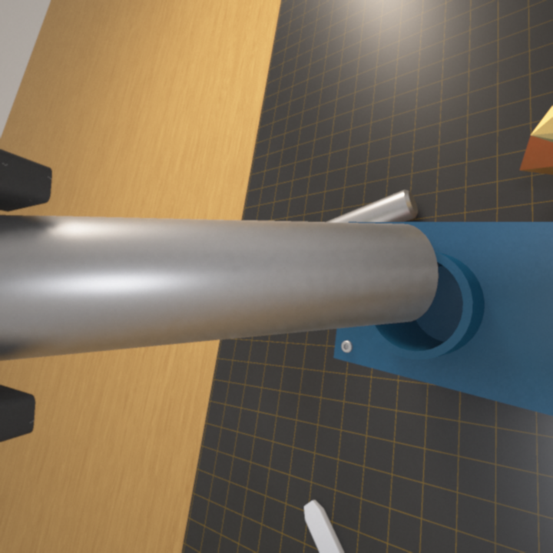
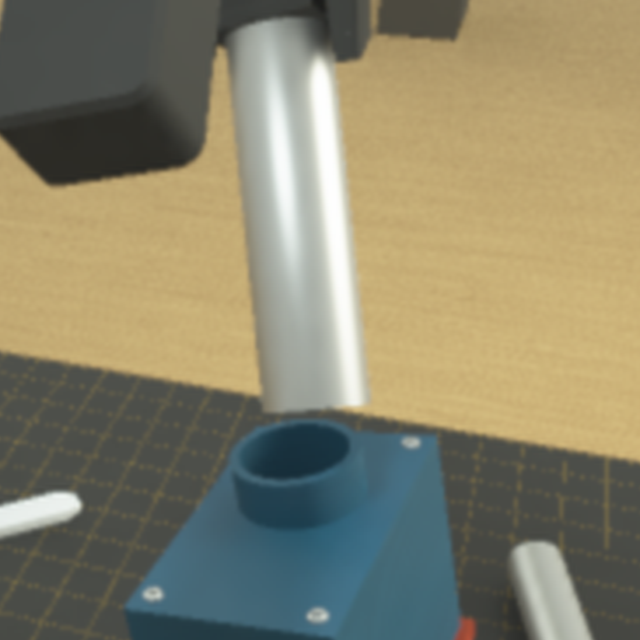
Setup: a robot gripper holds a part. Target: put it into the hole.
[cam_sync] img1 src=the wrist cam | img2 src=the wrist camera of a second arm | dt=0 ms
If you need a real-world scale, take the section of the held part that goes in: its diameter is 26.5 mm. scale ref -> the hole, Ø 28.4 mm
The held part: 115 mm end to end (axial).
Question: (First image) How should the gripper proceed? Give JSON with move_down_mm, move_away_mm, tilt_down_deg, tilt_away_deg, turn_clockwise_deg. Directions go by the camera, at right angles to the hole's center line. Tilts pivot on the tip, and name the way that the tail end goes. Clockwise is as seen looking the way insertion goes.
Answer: {"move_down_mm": 8.4, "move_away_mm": 1.3, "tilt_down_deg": -6, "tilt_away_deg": -27, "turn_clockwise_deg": 0}
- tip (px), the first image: (401, 273)
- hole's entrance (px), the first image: (412, 303)
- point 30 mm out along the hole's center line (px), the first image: (364, 302)
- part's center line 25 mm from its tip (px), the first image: (320, 276)
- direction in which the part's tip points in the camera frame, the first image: [0.92, -0.03, 0.39]
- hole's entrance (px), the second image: (294, 450)
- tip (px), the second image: (316, 408)
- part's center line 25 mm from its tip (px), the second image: (306, 307)
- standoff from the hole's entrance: 13.2 mm
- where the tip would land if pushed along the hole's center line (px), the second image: (324, 454)
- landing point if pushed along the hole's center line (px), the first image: (419, 275)
